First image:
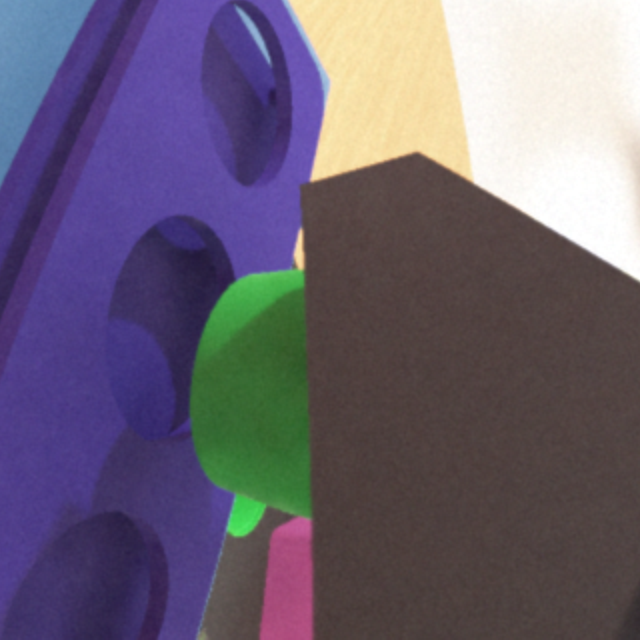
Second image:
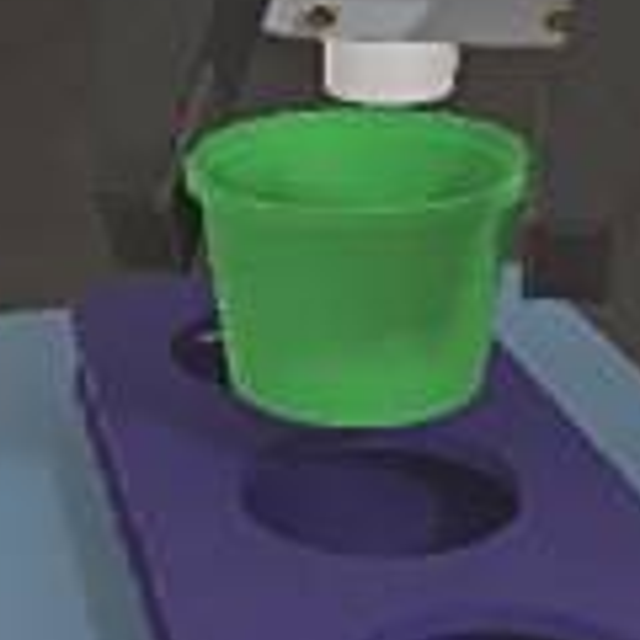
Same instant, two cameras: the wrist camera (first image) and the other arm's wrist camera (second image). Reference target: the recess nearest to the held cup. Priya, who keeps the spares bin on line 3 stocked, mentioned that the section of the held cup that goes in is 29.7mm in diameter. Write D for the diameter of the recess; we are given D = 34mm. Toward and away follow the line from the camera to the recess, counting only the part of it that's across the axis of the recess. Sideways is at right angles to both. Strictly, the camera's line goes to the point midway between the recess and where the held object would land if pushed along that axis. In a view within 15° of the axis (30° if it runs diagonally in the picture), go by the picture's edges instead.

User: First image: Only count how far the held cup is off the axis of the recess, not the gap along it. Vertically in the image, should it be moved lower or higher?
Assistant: Higher
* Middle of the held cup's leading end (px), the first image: (251, 383)
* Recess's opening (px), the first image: (182, 330)
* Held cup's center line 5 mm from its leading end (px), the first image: (285, 387)
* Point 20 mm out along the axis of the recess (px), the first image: (310, 342)
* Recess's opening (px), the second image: (377, 486)
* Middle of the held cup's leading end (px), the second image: (355, 372)
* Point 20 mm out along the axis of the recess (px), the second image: (380, 332)
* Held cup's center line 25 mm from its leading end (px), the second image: (357, 172)
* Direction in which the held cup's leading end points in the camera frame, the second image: [0.05, 0.91, 0.41]
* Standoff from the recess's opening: 12.4 mm
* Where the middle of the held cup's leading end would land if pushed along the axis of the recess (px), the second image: (354, 464)
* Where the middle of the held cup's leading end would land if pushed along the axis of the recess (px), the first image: (174, 372)
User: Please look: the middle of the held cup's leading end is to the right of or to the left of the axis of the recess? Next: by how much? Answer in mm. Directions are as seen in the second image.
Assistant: Left, 2.8 mm
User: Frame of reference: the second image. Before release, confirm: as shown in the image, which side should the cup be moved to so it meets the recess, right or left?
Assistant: Right
